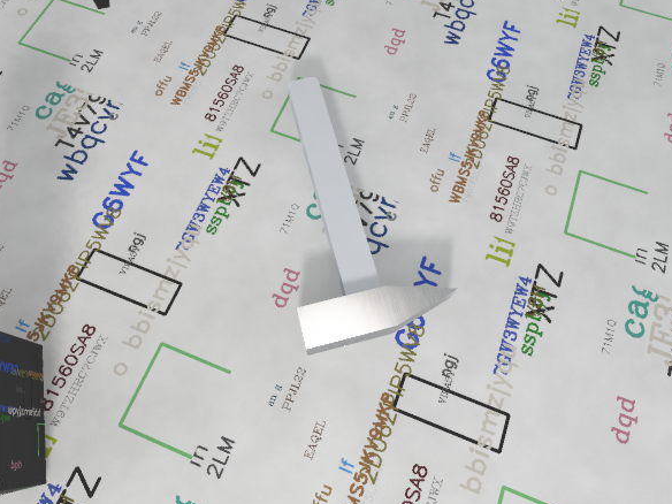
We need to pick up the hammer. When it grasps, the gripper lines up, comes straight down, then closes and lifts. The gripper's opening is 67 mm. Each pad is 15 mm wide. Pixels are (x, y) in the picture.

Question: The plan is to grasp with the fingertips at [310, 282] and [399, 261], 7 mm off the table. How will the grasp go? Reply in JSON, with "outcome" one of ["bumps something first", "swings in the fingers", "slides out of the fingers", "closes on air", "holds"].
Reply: {"outcome": "holds"}
